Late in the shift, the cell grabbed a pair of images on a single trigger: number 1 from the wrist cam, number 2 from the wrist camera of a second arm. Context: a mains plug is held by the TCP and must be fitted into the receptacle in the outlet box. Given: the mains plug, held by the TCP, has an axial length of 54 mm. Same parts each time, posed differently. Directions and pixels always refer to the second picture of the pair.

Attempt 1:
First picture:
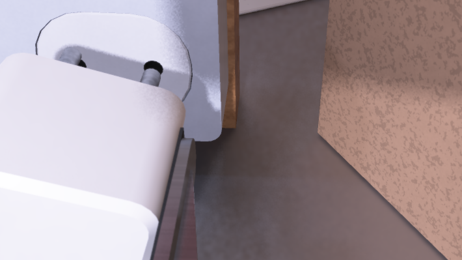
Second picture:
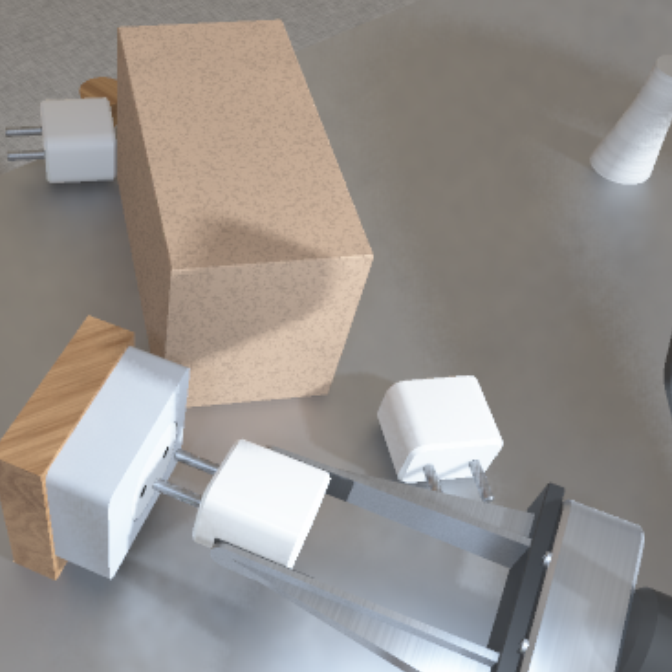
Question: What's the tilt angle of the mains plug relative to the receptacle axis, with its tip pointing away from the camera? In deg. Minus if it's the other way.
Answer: 0.0
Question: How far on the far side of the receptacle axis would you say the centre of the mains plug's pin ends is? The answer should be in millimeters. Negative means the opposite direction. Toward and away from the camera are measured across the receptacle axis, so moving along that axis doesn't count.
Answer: -2.4
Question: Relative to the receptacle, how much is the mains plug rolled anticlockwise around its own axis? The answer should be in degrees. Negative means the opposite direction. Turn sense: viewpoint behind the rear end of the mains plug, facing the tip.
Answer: -16.1
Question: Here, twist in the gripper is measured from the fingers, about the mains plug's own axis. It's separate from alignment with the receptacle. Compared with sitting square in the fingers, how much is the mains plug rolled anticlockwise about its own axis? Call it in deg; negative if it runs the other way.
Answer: -16.1
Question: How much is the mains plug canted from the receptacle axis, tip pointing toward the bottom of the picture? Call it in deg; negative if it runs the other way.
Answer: 0.0
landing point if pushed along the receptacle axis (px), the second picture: [156, 464]

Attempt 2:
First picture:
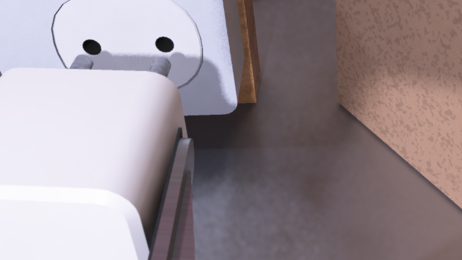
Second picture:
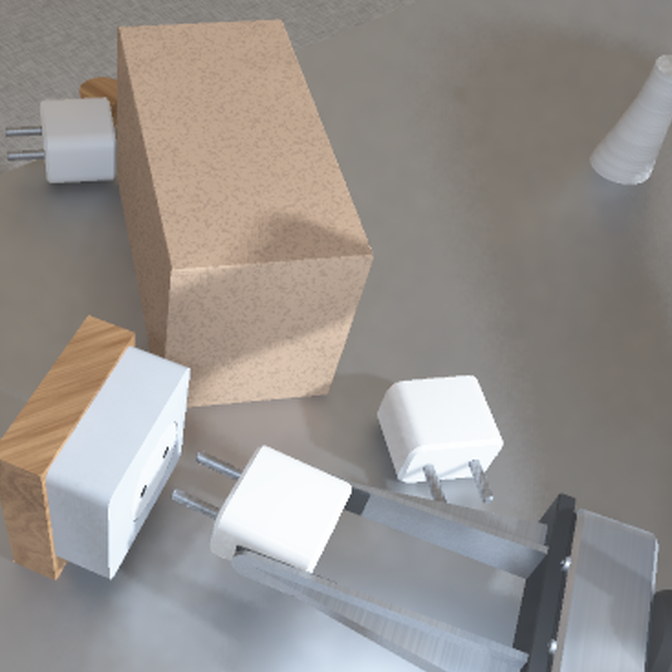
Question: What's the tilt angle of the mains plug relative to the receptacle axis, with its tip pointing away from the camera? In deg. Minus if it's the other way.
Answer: 0.6
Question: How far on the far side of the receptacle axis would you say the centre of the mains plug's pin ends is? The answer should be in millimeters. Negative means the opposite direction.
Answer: -0.9
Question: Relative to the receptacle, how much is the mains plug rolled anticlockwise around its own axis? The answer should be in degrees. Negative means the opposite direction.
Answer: -2.4
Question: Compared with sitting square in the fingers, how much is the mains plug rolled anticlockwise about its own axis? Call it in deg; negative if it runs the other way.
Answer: 3.7
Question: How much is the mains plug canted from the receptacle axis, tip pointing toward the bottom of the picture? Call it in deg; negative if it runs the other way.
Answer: -2.9
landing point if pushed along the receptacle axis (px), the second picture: [157, 463]

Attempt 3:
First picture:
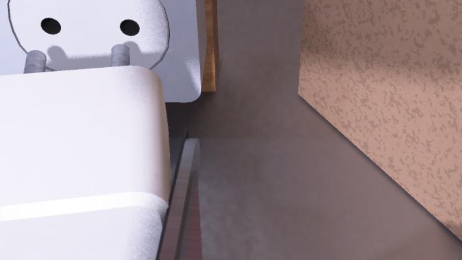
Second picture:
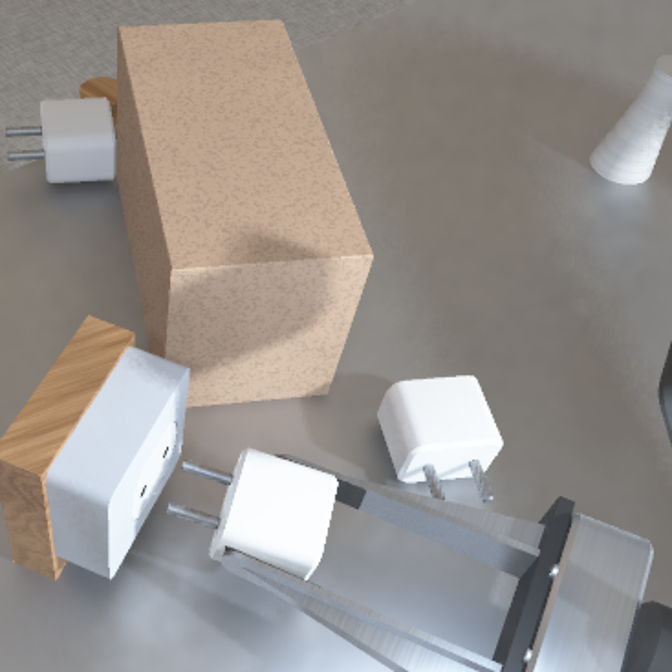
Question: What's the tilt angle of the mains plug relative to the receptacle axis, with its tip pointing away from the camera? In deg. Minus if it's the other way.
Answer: -10.0
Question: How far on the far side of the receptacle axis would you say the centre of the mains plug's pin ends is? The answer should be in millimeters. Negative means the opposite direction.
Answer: 0.9
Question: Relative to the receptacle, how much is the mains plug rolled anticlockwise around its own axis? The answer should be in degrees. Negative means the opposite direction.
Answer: 0.0
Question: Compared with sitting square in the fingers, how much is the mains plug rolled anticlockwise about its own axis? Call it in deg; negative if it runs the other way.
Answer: -0.8
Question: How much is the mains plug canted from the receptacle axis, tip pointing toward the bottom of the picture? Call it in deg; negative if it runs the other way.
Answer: 4.0
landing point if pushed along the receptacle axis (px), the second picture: [153, 476]

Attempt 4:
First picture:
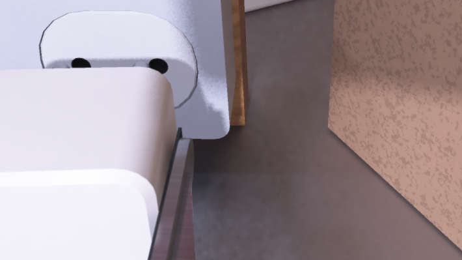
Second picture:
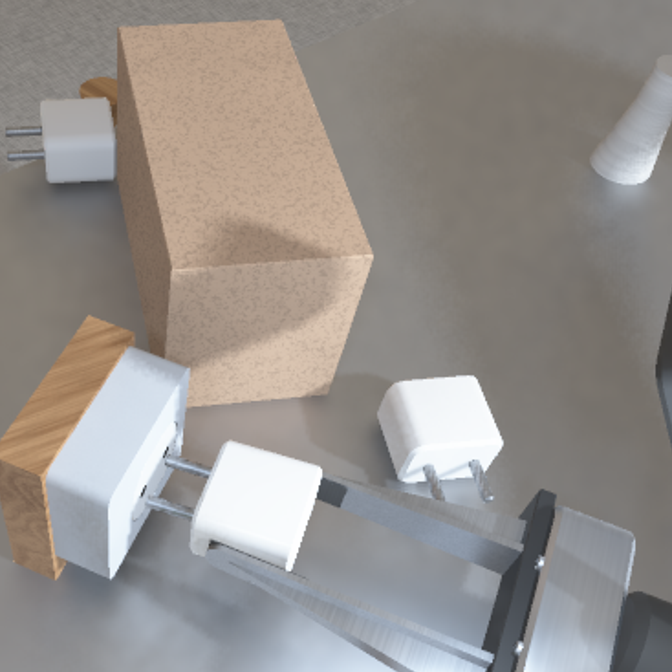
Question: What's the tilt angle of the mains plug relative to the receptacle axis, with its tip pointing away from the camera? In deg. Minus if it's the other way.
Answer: -0.1
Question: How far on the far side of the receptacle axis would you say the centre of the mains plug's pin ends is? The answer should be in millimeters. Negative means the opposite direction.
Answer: -2.7
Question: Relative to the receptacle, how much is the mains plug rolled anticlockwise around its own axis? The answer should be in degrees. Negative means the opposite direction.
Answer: -0.8
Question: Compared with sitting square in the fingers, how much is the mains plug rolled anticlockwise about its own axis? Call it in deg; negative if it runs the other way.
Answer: 1.5
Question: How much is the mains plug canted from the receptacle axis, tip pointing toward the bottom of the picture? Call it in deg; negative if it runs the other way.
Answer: 5.0
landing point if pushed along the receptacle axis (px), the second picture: [150, 477]

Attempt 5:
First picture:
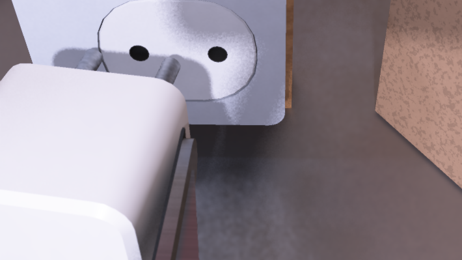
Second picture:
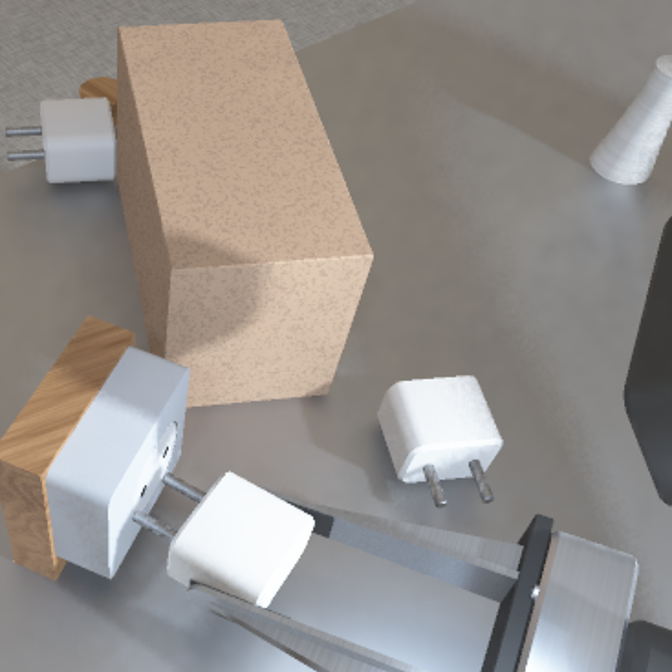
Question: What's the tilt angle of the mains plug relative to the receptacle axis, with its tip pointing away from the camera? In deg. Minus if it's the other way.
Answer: 4.1
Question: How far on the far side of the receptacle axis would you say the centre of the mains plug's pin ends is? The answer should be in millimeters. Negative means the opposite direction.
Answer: -5.9
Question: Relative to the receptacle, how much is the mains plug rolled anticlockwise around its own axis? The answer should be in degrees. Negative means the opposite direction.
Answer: -0.6
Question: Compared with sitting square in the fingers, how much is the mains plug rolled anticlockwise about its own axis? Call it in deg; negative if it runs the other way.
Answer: 1.0
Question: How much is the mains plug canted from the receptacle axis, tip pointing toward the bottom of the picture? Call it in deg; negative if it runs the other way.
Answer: -7.0
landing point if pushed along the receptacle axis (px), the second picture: [142, 492]

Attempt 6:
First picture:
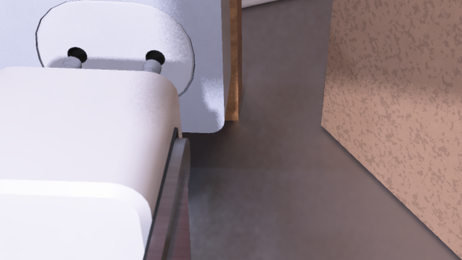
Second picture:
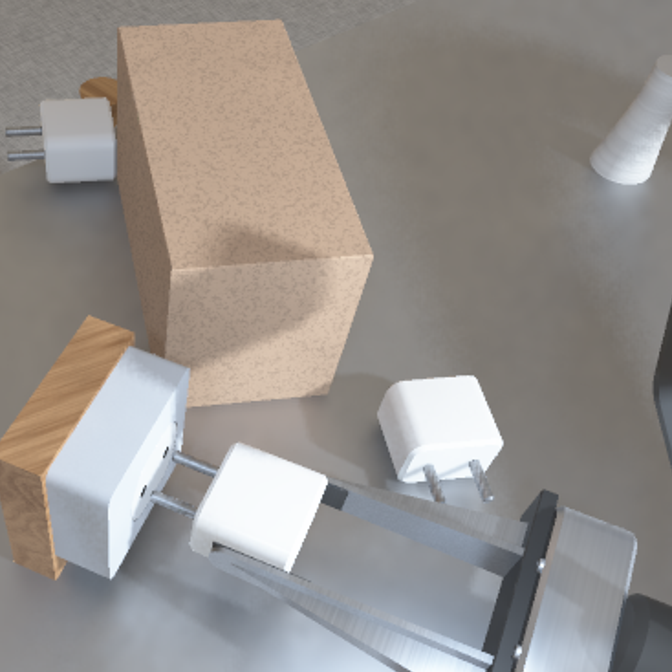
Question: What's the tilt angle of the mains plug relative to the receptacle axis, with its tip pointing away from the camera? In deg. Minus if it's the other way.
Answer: 0.0
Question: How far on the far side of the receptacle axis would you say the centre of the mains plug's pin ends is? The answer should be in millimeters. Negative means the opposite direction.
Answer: 0.0
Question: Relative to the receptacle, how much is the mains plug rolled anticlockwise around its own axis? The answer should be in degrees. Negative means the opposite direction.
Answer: 0.0
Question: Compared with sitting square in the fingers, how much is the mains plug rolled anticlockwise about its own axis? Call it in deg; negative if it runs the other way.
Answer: 0.0
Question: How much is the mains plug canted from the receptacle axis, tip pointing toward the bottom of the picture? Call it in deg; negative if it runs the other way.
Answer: 0.0
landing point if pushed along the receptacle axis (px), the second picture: [154, 471]
